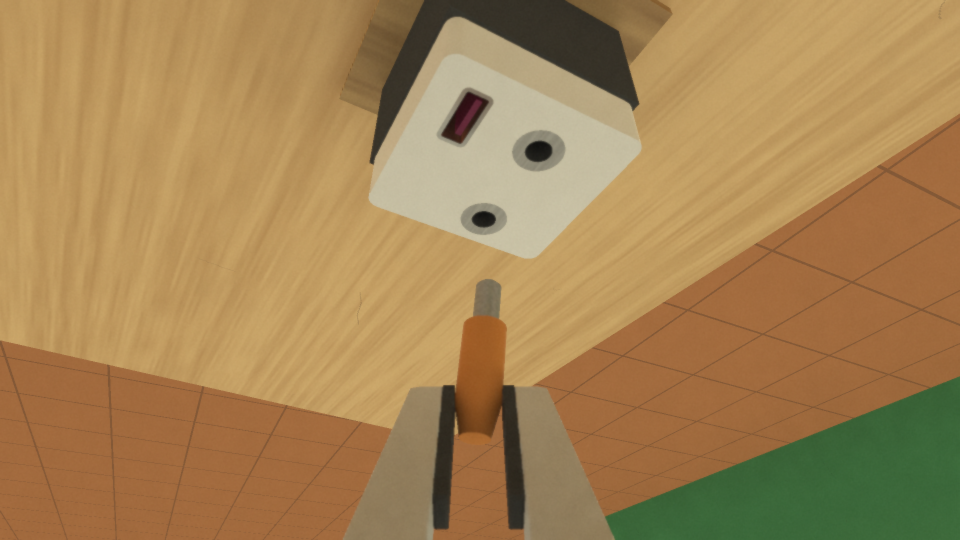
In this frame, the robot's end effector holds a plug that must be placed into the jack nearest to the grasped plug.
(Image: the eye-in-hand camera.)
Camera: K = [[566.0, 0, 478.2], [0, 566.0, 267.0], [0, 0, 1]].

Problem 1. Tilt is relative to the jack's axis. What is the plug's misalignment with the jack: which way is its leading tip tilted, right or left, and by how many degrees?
Right, 5 degrees

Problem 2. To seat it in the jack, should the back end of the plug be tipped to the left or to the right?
right

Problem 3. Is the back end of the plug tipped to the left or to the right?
left

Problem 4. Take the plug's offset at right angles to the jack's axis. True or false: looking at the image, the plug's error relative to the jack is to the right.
True

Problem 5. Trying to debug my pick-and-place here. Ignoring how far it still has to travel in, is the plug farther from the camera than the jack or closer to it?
Closer

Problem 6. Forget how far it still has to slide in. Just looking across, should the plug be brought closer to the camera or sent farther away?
farther away
